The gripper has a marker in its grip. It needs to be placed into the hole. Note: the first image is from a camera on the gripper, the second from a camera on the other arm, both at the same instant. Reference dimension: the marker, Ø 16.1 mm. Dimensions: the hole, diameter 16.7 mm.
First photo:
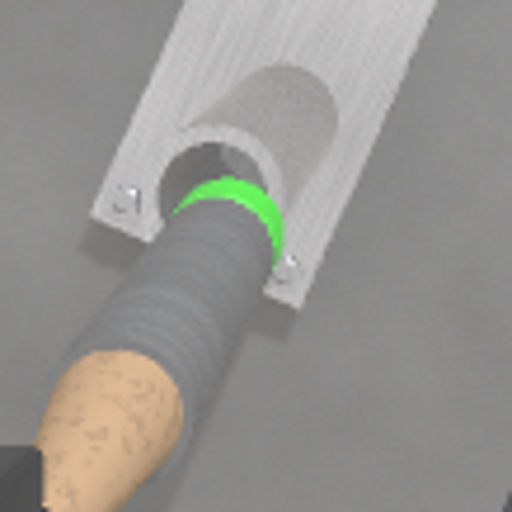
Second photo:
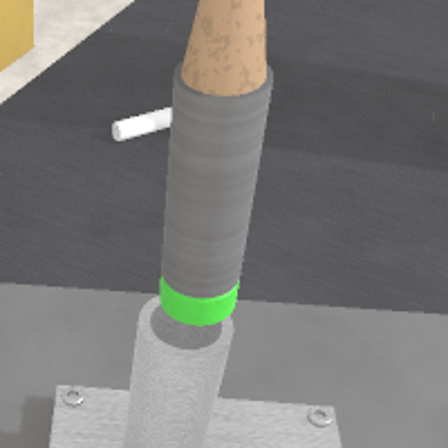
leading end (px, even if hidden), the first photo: (229, 232)
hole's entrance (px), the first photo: (212, 197)
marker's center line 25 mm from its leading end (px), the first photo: (184, 304)
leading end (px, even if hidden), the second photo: (196, 301)
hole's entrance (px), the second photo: (185, 323)
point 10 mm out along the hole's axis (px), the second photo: (191, 291)
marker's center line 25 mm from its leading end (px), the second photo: (207, 208)
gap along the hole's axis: 12.3 mm
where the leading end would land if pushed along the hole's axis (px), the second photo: (189, 341)
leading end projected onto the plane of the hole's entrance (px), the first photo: (247, 208)

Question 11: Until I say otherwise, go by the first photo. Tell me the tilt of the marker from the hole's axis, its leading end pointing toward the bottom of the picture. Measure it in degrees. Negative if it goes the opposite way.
-4

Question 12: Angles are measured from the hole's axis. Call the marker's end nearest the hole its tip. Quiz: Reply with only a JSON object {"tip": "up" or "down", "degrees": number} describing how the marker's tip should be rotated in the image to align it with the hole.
{"tip": "down", "degrees": 4}
